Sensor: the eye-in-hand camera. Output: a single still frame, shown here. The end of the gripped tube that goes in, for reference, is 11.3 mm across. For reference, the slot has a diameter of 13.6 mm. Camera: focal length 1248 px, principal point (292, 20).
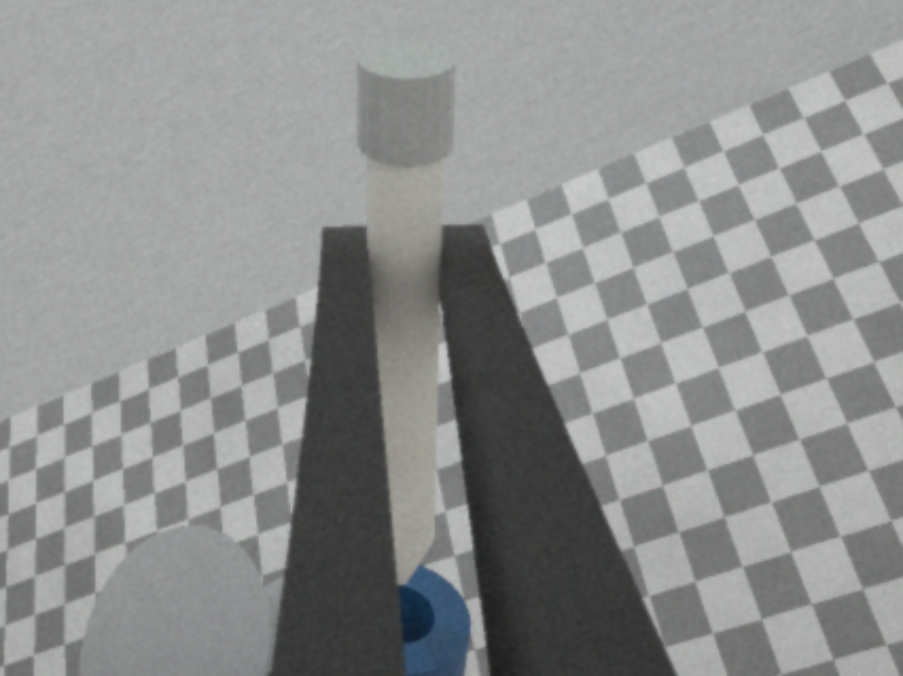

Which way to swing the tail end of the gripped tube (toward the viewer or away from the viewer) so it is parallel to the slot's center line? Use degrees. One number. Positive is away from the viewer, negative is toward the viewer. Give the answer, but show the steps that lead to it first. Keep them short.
Tip at (400, 578)
50 mm back along its center line: (403, 335)
If it were straight, that would be at (429, 325)
The difference has a component of 12.4 px toward the viewer
At about 3.4 px/mm, that's 12.4 / 3.4 = 3.6 mm
Its tail end leans asin(3.6 / 50) = 4° that way, so its tip points away from the viewer
Answer: 4
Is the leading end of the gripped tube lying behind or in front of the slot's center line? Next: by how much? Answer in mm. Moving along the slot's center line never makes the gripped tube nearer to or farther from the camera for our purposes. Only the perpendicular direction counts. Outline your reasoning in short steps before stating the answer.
Tip at (400, 578), slot at (396, 612)
Gap along the axis ≈ 7.5 mm
Pushed straight in, it lands at (396, 612)
Its miss has a component of 0.1 px away from the viewer
Scale that way ≈ 4.31 px/mm
Offset = 0.1 / 4.31 = 0.0 mm
Answer: 0.0 mm
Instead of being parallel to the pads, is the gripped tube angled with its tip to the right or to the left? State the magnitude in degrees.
0°
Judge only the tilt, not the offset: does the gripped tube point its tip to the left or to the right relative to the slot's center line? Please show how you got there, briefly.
Tip at (400, 578)
50 mm back along its center line: (403, 335)
If it were straight, that would be at (429, 325)
The difference has a component of 25.2 px to the left
At about 6.36 px/mm, that's 25.2 / 6.36 = 4.0 mm
Its tail end leans asin(4.0 / 50) = 5° that way, so its tip points to the right
Answer: right
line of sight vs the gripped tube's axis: 44°
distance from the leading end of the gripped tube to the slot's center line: 0.0 mm
